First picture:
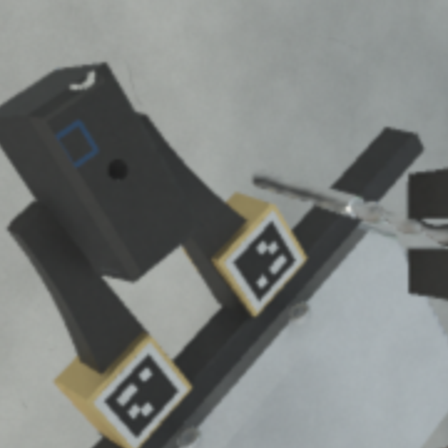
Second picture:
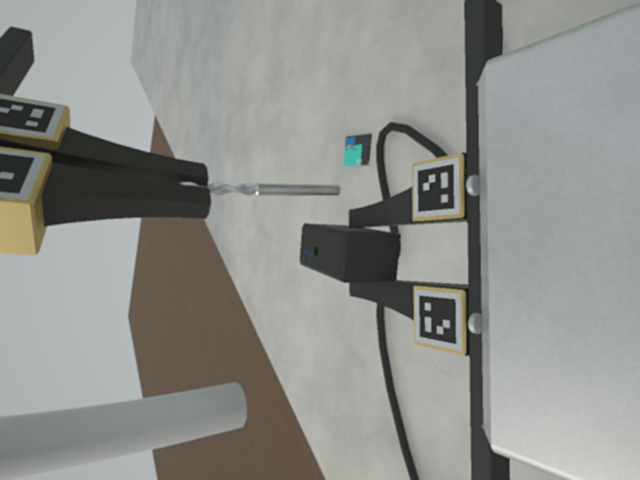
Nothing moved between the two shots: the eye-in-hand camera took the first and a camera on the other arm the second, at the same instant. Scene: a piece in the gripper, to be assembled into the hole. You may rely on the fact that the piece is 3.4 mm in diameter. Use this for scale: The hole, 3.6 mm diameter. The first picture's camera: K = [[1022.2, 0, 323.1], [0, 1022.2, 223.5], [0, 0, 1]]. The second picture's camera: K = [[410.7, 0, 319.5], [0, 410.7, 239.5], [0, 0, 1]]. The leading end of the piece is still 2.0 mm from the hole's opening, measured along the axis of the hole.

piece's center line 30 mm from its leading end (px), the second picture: (246, 189)

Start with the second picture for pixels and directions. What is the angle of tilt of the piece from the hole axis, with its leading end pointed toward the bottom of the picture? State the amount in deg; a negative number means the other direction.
-5
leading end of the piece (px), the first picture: (259, 178)
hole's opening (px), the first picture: (118, 170)
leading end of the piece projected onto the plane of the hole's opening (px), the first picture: (252, 177)

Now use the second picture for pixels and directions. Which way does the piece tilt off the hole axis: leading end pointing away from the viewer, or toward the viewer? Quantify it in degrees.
away, 6°

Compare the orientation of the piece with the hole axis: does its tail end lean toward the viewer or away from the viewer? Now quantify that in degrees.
toward, 6°
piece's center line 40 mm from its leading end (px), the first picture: (410, 223)
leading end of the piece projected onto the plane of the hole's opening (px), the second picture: (343, 190)
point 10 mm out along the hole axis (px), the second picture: (289, 250)
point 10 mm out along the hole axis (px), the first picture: (147, 171)
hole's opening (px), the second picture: (316, 251)
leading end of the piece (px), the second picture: (338, 190)

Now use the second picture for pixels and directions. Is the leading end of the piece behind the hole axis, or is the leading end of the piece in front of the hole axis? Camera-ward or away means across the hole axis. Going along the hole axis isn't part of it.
in front

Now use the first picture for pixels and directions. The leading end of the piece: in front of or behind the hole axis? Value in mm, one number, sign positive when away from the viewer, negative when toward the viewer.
26.4

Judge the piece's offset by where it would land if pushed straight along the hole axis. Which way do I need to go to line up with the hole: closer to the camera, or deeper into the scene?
Closer to the camera.
